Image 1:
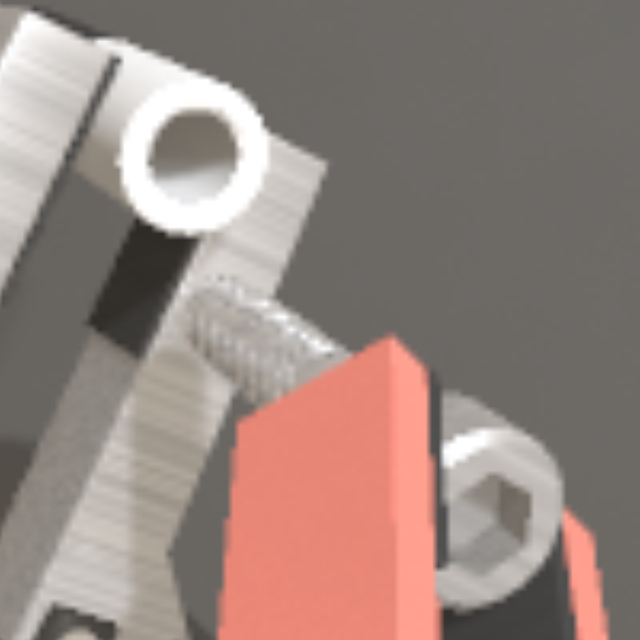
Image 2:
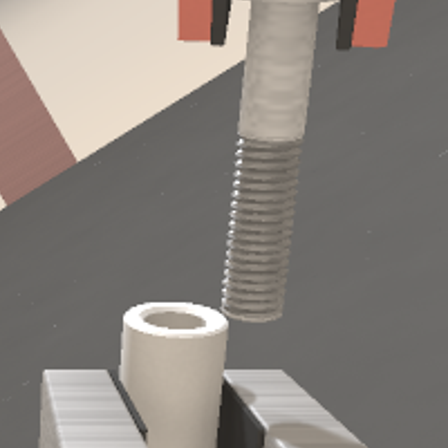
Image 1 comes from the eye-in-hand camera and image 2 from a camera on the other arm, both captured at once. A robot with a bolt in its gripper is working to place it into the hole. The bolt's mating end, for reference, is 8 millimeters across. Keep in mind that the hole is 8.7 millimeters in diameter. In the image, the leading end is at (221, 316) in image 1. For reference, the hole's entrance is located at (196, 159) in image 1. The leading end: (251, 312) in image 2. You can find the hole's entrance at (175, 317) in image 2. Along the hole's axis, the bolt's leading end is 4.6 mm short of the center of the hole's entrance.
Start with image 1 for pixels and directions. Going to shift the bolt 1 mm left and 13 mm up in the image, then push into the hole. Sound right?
Yes. It's already straight, so go ahead.
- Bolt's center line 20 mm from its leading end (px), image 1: (313, 389)
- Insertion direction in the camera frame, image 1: [-0.38, -0.21, 0.90]
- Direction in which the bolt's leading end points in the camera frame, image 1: [-0.38, -0.21, 0.90]
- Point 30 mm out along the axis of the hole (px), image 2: (194, 98)
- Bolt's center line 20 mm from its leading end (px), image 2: (268, 158)
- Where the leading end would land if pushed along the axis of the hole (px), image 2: (247, 346)
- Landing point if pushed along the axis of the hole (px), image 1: (203, 302)

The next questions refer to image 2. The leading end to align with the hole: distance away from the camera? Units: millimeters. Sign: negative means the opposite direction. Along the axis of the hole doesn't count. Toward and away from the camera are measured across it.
+9

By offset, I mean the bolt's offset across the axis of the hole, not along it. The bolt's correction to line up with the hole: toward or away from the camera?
Away
